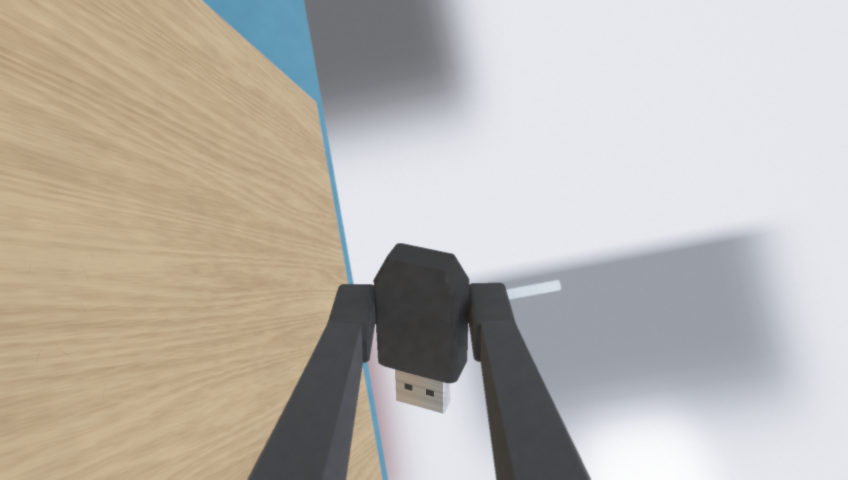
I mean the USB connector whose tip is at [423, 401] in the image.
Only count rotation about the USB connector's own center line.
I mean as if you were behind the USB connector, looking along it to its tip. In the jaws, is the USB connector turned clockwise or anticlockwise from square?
clockwise
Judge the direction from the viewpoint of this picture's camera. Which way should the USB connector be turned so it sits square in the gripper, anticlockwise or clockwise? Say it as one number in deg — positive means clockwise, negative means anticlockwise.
-22
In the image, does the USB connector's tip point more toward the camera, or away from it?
away
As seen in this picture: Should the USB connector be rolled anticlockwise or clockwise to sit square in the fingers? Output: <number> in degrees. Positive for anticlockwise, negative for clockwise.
22
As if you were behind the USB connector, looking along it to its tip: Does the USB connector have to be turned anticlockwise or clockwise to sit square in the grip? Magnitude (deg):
22 degrees anticlockwise
